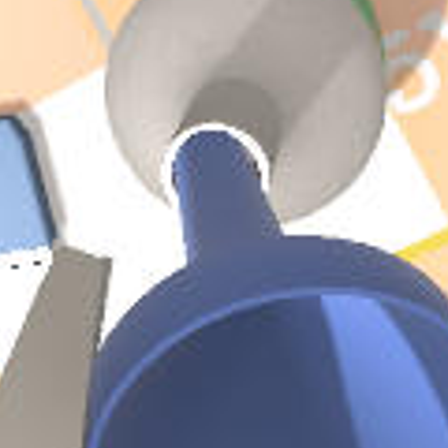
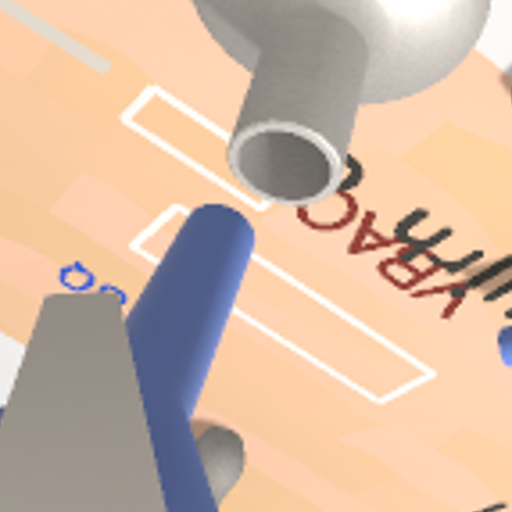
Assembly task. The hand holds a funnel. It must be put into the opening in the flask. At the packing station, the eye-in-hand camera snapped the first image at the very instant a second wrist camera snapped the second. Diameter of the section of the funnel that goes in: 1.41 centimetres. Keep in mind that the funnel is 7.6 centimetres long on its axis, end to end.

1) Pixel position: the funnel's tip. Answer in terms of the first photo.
(210, 162)
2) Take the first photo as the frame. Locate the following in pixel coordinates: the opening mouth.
(215, 176)
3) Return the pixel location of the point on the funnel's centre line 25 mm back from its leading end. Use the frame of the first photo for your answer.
(232, 236)
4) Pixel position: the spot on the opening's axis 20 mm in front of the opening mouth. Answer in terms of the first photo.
(200, 219)
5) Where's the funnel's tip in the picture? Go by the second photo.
(219, 235)
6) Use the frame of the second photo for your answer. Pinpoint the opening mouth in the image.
(283, 166)
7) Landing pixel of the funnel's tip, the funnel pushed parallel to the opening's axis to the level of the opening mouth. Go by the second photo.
(241, 169)
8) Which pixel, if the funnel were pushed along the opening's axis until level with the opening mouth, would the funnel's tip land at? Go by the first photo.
(221, 134)
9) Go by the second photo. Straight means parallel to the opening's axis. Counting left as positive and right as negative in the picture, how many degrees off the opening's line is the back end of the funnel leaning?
4.1°
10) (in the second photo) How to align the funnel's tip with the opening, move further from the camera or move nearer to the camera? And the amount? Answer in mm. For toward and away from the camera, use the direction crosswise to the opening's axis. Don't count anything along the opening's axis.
nearer, 3.6 mm
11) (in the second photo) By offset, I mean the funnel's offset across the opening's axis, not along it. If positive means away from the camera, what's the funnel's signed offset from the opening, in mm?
+3.6 mm
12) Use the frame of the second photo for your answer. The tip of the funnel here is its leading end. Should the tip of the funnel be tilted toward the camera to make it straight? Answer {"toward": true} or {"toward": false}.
{"toward": true}
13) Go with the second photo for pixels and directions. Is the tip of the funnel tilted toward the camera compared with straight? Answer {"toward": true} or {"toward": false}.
{"toward": false}
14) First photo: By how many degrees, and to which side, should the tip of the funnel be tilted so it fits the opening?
14.4° to the right
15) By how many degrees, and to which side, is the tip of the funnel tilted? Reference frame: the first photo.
14.4° to the left
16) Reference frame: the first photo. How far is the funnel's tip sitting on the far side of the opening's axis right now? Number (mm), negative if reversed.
-7.2
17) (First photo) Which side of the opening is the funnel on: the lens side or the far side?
the lens side
